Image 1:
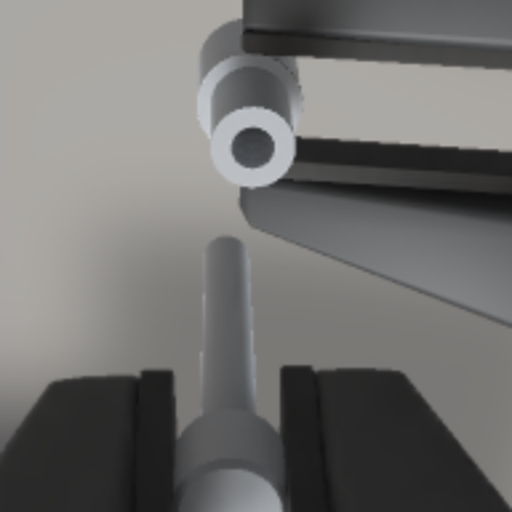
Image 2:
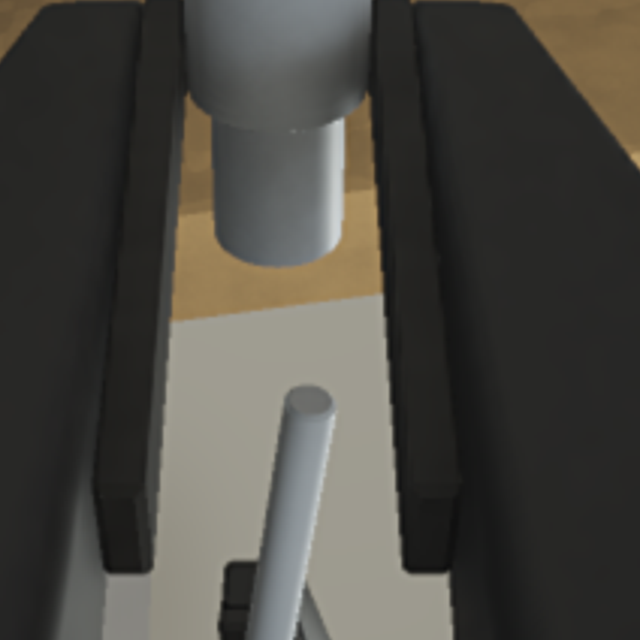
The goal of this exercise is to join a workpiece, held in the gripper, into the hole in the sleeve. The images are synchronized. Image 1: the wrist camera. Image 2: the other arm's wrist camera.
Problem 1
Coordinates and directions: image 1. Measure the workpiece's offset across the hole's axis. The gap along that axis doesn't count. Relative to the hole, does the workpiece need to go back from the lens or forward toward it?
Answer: Forward toward the lens, 2 mm.
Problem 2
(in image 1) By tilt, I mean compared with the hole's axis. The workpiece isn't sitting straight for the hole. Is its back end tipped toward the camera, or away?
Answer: Toward
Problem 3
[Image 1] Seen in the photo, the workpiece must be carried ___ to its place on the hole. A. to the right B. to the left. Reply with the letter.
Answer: A
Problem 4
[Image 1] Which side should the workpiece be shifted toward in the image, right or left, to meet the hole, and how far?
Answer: Right, 3 mm
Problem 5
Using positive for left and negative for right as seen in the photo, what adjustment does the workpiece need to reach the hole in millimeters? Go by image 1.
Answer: -3 mm
